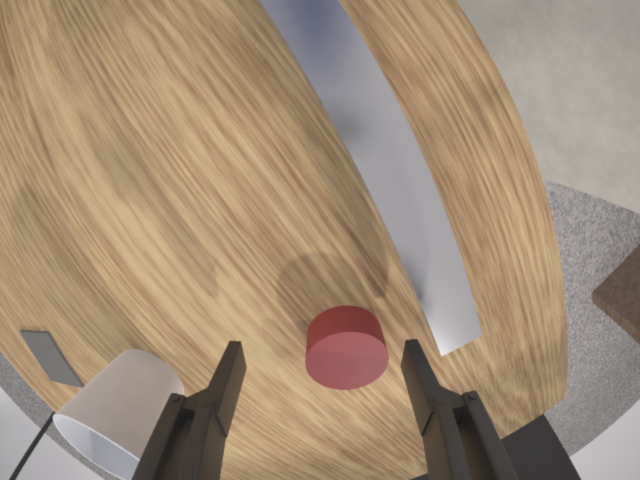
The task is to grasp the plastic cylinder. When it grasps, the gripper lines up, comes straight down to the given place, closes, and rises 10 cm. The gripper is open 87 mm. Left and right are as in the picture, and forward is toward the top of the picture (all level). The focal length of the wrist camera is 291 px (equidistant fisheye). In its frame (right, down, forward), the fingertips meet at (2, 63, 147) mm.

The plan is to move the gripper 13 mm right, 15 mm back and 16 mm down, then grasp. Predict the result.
It's held firmly, and lifts cleanly.

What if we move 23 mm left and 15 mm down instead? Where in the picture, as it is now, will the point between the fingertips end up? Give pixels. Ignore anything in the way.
(284, 338)

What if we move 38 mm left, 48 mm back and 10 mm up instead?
(261, 418)
